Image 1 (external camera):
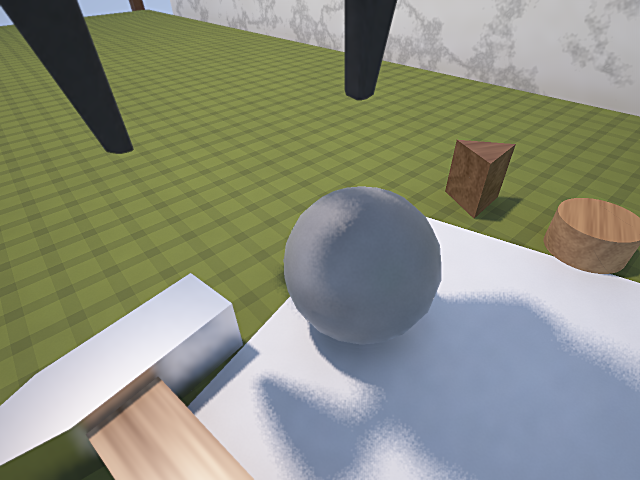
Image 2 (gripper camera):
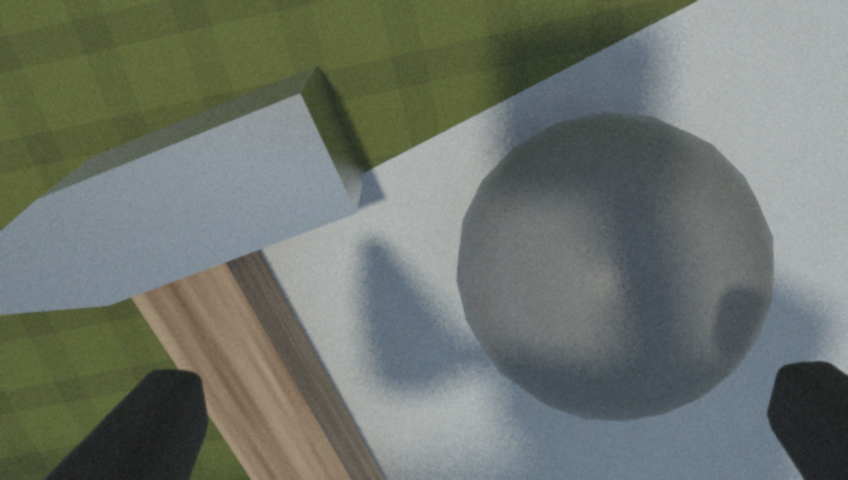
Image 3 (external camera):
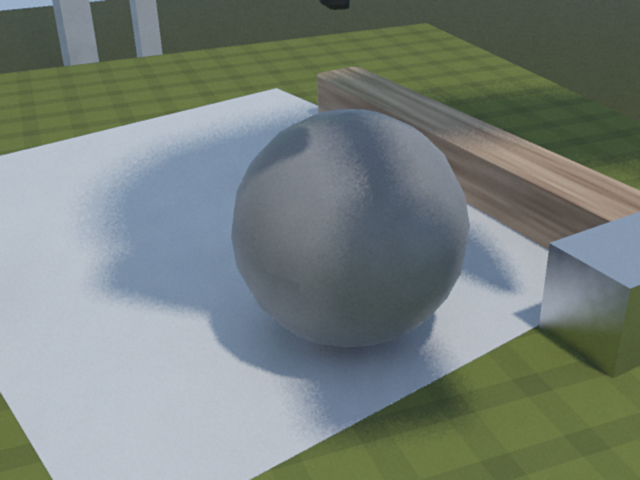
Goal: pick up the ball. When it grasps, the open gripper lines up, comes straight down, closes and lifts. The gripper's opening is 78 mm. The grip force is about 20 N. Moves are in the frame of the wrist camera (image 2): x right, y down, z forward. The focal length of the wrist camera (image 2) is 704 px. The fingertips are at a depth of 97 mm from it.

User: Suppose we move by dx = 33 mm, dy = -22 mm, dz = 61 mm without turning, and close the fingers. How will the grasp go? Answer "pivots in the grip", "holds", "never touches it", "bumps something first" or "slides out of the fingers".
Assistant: holds

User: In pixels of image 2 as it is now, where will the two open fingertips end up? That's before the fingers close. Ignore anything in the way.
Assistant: (438, 240) and (784, 236)

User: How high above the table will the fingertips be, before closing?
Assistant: 43 mm

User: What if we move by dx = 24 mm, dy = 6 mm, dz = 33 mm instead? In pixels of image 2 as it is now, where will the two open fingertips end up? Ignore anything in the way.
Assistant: (392, 393) and (814, 388)
